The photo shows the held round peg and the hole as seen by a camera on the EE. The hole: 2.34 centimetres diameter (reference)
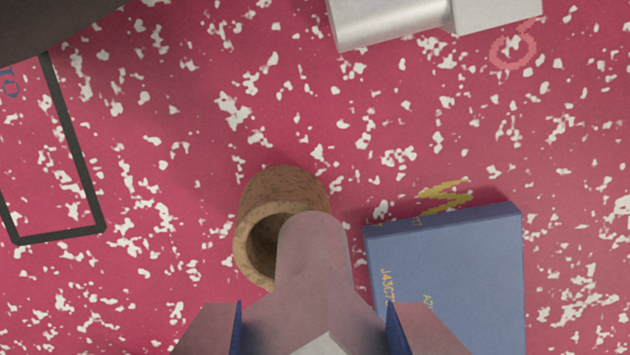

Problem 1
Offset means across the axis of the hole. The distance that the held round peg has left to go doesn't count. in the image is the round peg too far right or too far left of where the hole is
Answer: too far right
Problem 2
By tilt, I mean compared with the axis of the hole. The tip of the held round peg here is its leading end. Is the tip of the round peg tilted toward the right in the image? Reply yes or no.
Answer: yes
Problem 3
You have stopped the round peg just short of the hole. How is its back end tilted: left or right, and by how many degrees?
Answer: Left, 2.2°
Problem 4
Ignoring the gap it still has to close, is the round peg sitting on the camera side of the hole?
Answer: Yes
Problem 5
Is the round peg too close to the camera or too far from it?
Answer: Too close
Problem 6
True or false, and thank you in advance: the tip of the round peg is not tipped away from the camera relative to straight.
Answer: True
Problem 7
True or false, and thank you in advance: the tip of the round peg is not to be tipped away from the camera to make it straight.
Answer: False
